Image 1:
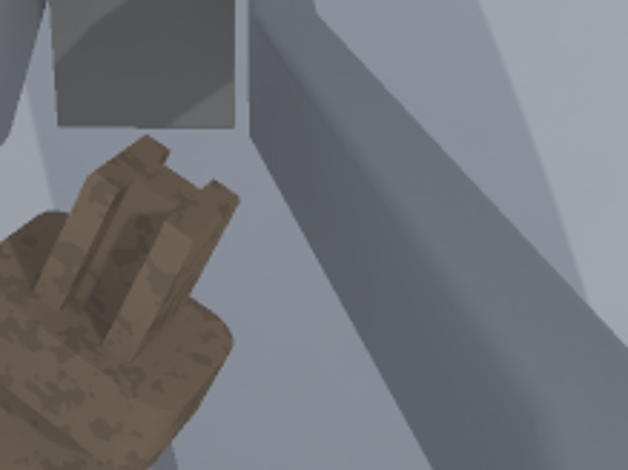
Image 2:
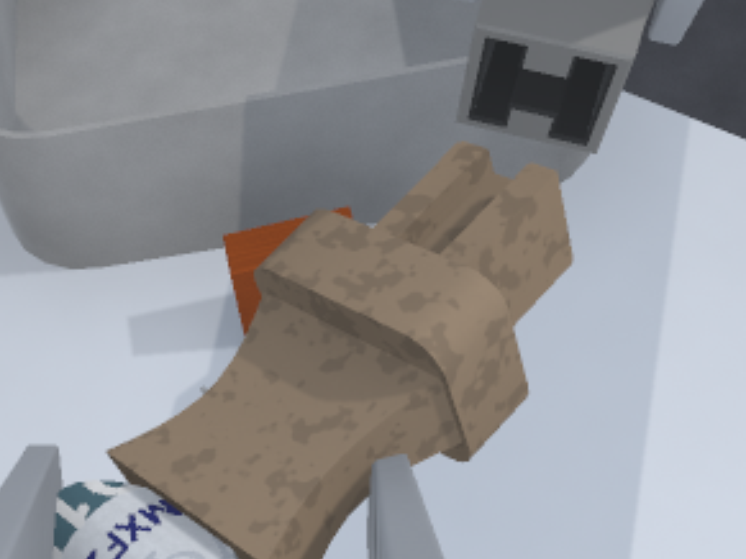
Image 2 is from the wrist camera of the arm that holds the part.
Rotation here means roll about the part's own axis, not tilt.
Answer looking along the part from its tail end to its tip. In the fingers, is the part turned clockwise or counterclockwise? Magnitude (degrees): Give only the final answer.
Counterclockwise, 24°
